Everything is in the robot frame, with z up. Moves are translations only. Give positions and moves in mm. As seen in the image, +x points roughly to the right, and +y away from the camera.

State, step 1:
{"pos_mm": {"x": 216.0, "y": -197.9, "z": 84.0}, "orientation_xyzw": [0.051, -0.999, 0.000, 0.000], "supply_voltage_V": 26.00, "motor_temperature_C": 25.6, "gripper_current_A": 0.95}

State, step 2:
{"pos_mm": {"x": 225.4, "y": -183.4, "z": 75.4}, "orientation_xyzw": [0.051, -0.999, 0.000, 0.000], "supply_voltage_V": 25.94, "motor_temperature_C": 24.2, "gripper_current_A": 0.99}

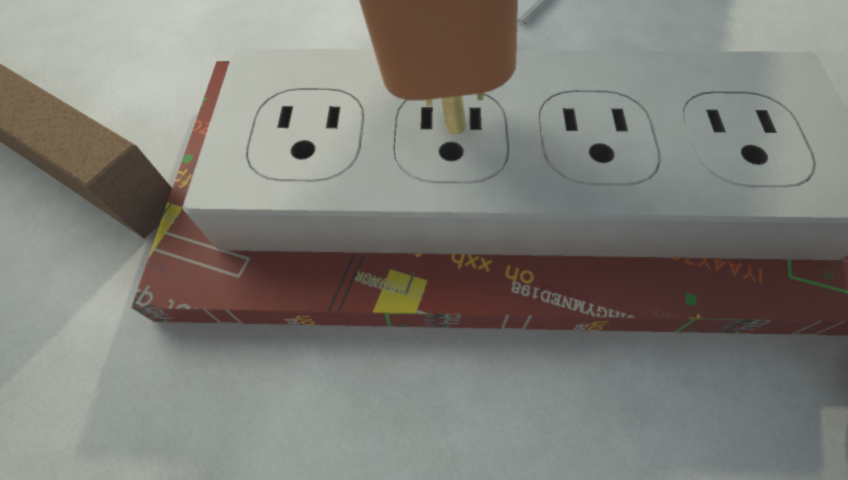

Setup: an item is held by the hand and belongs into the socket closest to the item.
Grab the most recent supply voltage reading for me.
25.94 V
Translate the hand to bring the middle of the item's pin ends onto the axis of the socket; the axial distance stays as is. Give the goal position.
{"x": 224.8, "y": -185.8, "z": 75.4}
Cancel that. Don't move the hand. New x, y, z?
{"x": 225.4, "y": -183.4, "z": 75.4}
